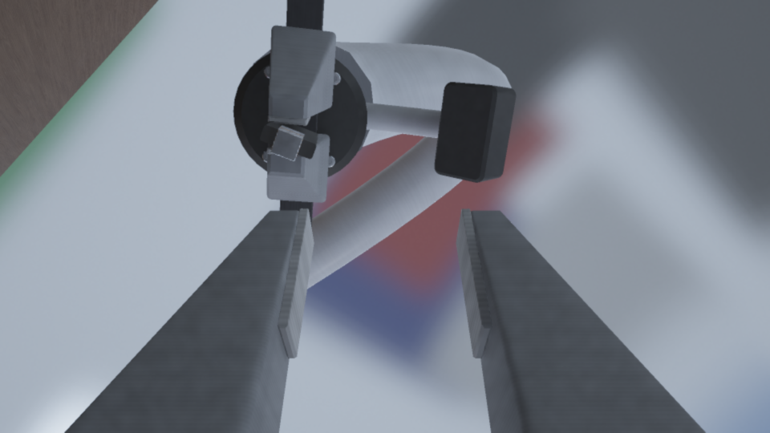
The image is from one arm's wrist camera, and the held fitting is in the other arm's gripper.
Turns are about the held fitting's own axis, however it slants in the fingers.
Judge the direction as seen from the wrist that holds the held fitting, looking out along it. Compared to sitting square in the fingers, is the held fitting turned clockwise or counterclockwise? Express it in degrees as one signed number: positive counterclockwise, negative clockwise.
17

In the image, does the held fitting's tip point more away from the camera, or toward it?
toward

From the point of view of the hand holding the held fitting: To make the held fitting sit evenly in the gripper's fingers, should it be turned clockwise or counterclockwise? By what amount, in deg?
clockwise, 17°

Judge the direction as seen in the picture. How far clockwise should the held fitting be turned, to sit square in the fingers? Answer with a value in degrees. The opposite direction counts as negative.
-17
